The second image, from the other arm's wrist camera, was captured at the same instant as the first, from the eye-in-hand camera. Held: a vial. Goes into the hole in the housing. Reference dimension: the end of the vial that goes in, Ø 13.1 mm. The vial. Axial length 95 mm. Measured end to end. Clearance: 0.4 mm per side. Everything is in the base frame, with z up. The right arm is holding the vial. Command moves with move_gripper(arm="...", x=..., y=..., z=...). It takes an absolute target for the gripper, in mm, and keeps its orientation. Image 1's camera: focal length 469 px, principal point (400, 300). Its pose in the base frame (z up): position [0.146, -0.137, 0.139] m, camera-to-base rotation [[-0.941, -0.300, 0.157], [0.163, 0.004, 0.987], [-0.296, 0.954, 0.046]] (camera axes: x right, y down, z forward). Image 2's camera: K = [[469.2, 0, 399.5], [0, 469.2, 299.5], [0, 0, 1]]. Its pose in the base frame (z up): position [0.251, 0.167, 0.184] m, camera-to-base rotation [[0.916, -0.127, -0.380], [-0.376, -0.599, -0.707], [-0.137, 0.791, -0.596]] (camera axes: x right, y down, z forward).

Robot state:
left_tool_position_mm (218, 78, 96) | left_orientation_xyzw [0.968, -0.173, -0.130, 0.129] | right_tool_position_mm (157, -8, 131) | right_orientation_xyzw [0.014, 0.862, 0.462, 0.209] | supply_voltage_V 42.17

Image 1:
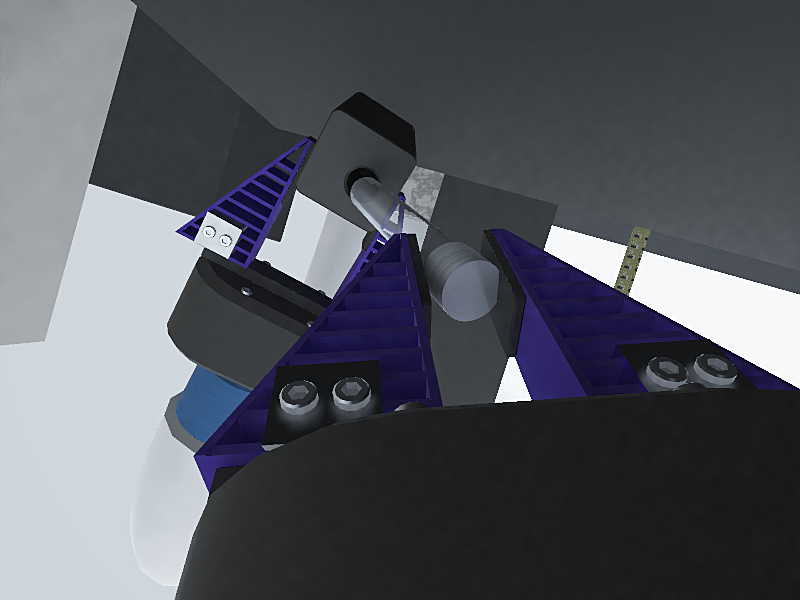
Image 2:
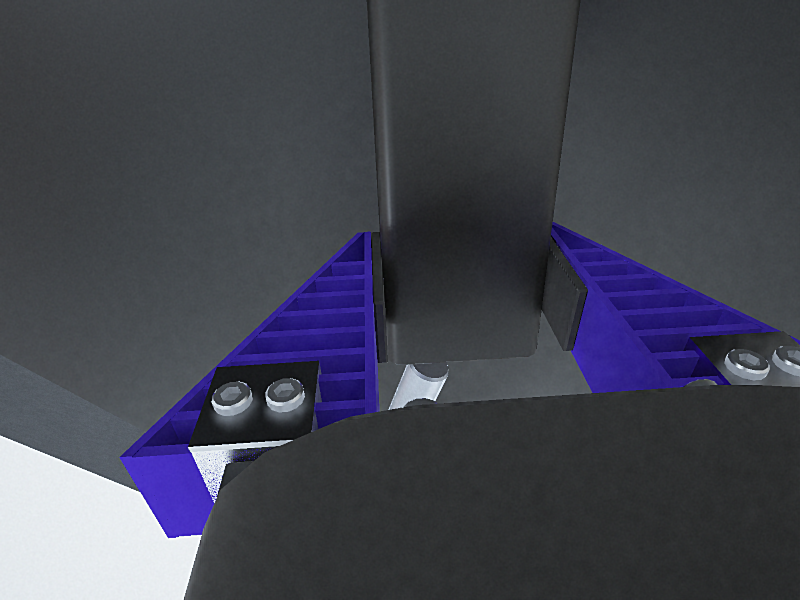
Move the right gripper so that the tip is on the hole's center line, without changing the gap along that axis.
move_gripper(arm="right", x=159, y=-8, z=132)

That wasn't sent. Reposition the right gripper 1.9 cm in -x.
move_gripper(arm="right", x=138, y=-8, z=131)
